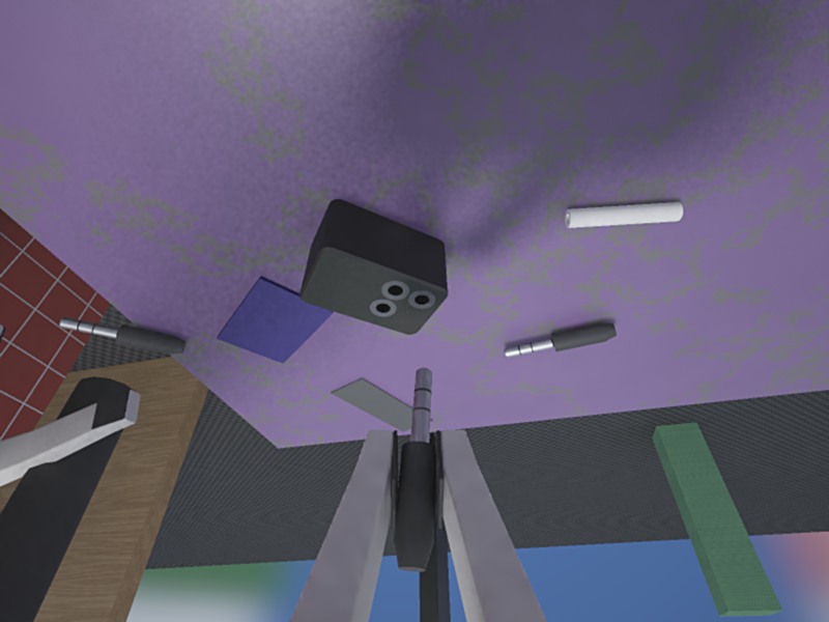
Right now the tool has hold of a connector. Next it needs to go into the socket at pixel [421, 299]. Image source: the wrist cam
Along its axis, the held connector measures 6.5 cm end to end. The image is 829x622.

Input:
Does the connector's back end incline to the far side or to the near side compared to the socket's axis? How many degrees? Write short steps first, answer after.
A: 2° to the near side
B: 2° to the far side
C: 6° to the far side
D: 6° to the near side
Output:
Tip at (424, 370)
50 mm back along its center line: (415, 511)
If it were straight, that would be at (426, 510)
The difference has a component of 1.5 px to the far side
At about 1.0 px/mm, that's 1.5 / 1.0 = 1.5 mm
Its back end leans asin(1.5 / 50) = 2° that way, so its tip points to the near side
Final answer: B
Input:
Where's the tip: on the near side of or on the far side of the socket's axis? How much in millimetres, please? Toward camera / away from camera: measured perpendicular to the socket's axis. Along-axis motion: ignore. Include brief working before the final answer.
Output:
Tip at (424, 370), socket at (421, 299)
Gap along the axis ≈ 40.5 mm
Pushed straight in, it lands at (422, 292)
Its miss has a component of 7.3 px to the near side
Scale that way ≈ 1.53 px/mm
Offset = 7.3 / 1.53 = 4.8 mm
Final answer: 4.8 mm to the near side
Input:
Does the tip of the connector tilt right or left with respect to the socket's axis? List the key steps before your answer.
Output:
Tip at (424, 370)
50 mm back along its center line: (415, 511)
If it were straight, that would be at (426, 510)
The difference has a component of 11.2 px left
At about 3.29 px/mm, that's 11.2 / 3.29 = 3.4 mm
Its back end leans asin(3.4 / 50) = 4° that way, so its tip points right
Final answer: Right
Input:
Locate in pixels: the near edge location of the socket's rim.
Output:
(421, 294)
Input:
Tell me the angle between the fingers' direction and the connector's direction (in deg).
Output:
28
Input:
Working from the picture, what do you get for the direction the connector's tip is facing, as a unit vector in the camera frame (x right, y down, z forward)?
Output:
[0.07, -0.78, 0.63]
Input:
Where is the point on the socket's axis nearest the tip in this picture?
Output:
(423, 377)
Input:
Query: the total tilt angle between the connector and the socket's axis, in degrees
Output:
4
